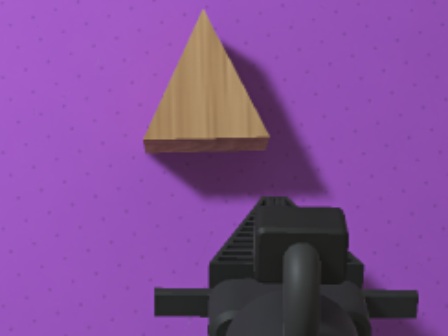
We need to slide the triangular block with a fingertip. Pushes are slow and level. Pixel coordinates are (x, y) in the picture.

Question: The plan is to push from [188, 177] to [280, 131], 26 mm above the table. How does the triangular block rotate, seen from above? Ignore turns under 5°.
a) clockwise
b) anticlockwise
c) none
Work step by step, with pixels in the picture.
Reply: In the picture, it goes mostly right.
The center of mass is at [204, 102].
The push's line passes below the center of mass.
Pushing right, below the center of mass, turns it counterclockwise.
Answer: b
